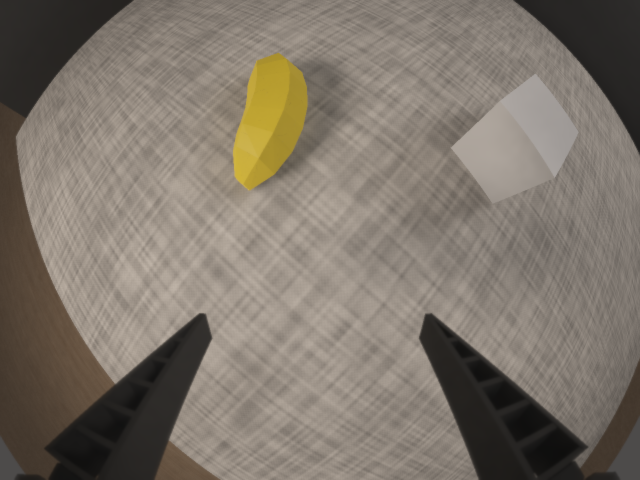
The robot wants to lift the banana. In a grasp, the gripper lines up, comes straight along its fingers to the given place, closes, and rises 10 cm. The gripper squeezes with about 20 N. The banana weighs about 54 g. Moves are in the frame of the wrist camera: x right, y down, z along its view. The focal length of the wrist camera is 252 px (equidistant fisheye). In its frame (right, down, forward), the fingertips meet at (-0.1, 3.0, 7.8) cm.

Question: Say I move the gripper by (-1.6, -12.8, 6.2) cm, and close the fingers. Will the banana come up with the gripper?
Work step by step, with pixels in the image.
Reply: Open fingertips: (238, 89) and (350, 86)
Their height above the table: 0.5 cm
Way in: clear.
The fingers overlap it by 3.1 cm from their tips.
Width at the pads: 3.4 cm
Once gripped, the pads press on it head-on.
Weight: about 54 g
Center of mass: (270, 107)
The pads can hold that.
Answer: Yes

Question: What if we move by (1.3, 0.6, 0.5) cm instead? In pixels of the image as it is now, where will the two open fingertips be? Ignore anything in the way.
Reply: (248, 339) and (445, 333)

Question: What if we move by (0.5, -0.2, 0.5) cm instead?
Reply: (228, 318) and (430, 316)

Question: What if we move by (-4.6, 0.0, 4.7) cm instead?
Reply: (172, 291) and (298, 298)

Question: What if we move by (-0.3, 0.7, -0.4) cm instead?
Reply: (200, 348) and (416, 350)

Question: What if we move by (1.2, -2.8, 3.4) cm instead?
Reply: (262, 243) and (420, 244)

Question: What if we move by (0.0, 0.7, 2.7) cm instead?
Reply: (235, 322) and (397, 322)
